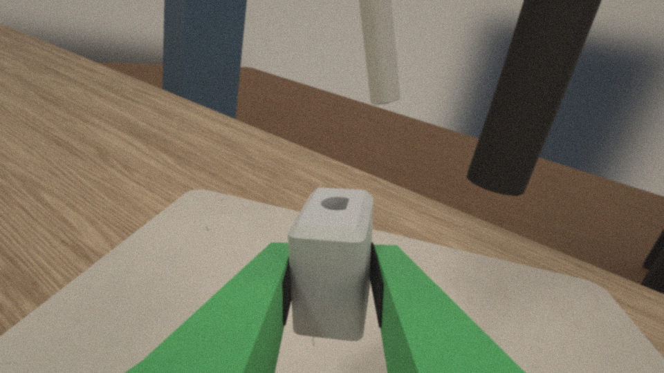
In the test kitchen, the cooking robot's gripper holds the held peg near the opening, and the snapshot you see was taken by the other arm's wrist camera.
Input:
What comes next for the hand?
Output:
Tilt the held peg's rear end 8° right and 4° to the near side, pivoting on its tip. Twist it 24° counterclockwise, as seen from its rear end. Move the held peg 11.9 mm left and 1.2 mm to the near side. Then slide it straight in.
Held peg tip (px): [386, 102]
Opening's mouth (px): [337, 203]
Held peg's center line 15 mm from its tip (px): [379, 36]
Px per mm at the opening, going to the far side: 1.5
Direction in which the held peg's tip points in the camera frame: [0.14, 0.94, 0.29]
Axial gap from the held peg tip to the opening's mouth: 26.3 mm
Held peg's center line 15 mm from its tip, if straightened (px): [389, 35]
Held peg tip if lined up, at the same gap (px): [337, 102]
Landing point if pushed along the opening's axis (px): [382, 202]
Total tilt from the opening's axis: 9°
